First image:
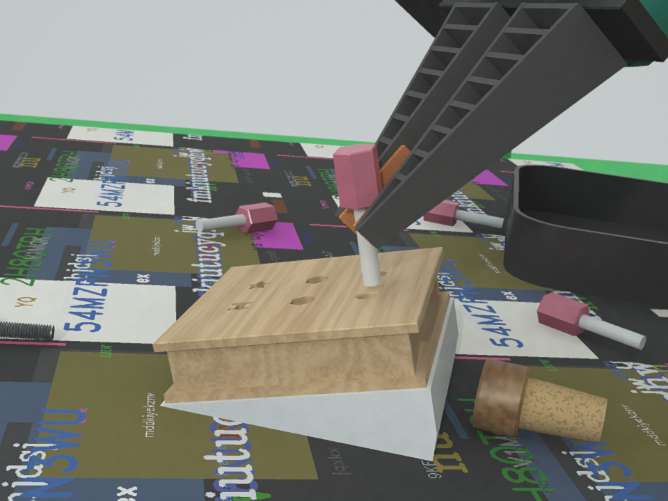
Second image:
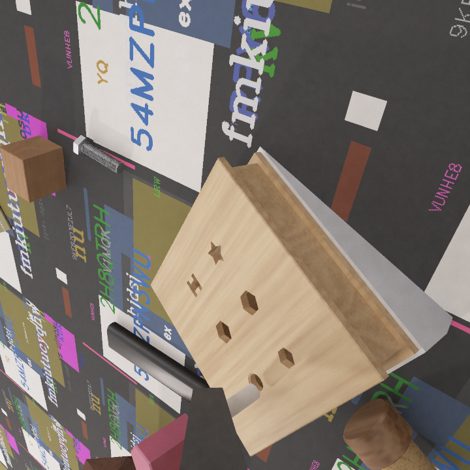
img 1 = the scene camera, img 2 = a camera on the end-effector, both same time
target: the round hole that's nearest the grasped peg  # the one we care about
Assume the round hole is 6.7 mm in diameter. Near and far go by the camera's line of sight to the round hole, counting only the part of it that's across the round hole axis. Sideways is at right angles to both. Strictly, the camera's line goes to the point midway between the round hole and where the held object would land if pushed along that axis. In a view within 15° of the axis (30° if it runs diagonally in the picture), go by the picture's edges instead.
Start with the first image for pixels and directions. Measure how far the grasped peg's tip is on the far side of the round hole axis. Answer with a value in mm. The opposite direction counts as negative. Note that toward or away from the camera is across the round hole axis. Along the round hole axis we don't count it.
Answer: 1.1
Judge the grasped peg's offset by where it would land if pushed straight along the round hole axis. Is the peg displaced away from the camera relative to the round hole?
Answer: Yes
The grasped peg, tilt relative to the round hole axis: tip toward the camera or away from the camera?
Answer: away
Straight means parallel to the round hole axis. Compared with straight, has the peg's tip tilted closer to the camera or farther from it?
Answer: Farther from the camera.
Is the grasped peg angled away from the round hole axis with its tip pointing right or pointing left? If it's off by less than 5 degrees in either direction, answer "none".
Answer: none
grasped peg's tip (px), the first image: [372, 283]
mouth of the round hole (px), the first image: [366, 295]
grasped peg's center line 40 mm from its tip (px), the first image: [357, 168]
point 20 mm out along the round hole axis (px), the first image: [358, 238]
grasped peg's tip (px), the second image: [254, 391]
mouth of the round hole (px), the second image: [255, 383]
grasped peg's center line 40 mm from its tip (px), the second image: [161, 455]
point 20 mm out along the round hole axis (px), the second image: [214, 408]
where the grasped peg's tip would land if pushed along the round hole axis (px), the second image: [260, 386]
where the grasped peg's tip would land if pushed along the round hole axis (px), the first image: [374, 293]
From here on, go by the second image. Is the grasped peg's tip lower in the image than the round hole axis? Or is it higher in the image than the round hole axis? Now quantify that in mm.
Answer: lower, 2.1 mm
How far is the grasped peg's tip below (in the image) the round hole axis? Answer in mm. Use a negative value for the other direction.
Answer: 2.1
